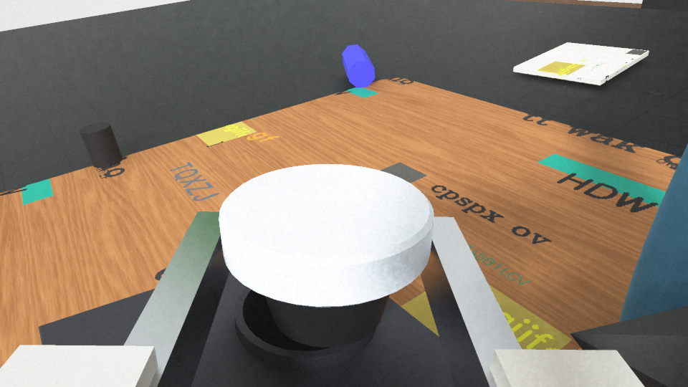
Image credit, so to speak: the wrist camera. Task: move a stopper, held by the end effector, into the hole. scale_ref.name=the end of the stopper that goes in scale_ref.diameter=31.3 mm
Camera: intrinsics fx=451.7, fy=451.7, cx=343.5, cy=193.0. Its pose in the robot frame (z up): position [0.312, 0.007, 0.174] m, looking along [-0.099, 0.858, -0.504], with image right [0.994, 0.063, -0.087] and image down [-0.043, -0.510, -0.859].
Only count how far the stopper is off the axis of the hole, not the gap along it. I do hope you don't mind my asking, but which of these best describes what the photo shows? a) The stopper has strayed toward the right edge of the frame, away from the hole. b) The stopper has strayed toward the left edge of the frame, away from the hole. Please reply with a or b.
a

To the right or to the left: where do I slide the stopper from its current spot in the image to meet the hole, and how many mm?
To the left, 5.1 mm

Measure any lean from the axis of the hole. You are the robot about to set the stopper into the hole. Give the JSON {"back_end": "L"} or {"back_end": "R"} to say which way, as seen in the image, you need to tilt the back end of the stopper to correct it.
{"back_end": "R"}

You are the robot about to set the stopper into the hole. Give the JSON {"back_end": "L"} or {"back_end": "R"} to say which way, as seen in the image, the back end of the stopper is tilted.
{"back_end": "L"}

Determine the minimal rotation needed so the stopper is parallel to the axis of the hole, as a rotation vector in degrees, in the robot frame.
[-1, 2, 0]

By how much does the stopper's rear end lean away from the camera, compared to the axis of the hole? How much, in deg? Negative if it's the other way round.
-1

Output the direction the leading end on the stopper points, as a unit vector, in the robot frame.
[-0.09, -0.09, -0.99]

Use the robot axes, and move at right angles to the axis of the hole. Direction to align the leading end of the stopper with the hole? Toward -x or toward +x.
-x

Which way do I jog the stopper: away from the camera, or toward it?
away

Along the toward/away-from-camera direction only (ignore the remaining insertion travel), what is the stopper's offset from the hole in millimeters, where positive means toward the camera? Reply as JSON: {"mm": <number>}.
{"mm": 7.9}
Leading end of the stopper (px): (327, 306)
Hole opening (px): (306, 304)
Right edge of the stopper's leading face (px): (382, 305)
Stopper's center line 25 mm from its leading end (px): (327, 211)
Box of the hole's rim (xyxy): [242, 268, 369, 350]
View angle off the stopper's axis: 50°
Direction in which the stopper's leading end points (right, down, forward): [-0.01, 0.90, 0.43]
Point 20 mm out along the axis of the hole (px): (307, 236)
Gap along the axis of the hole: 5.8 mm
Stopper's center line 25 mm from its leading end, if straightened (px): (330, 211)
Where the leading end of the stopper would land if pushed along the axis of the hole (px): (327, 326)
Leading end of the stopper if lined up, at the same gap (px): (307, 285)
